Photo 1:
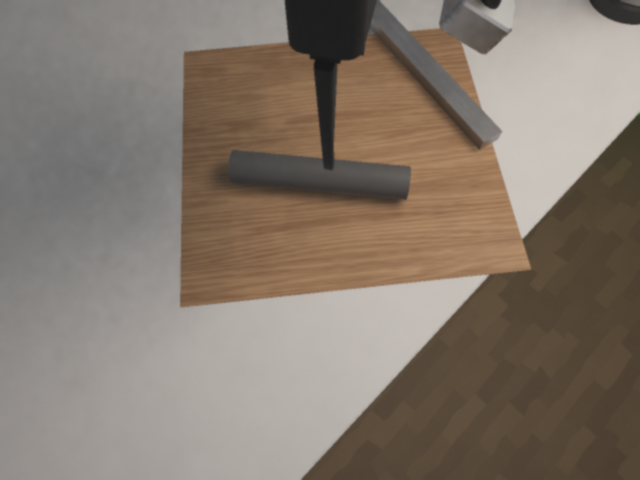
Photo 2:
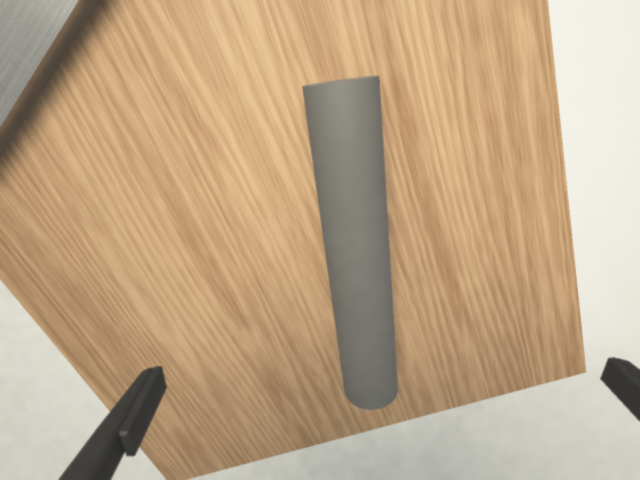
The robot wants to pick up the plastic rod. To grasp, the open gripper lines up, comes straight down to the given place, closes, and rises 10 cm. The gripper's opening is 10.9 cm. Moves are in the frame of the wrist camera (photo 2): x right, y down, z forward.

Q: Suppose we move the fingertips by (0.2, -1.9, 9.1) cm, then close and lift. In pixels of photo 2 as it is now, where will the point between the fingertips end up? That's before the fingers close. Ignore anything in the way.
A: (357, 269)

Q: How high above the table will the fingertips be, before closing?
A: 2.6 cm

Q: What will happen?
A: It slips out of the fingers as they lift.

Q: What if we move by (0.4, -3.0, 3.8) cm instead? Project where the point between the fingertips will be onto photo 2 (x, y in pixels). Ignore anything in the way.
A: (376, 248)

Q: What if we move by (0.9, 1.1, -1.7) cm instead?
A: (440, 455)

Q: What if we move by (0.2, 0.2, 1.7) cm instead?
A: (382, 358)

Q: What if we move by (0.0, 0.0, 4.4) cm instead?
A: (364, 329)

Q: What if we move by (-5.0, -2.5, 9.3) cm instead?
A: (251, 256)

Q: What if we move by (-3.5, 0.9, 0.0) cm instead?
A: (243, 406)

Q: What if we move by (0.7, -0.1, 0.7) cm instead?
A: (404, 359)
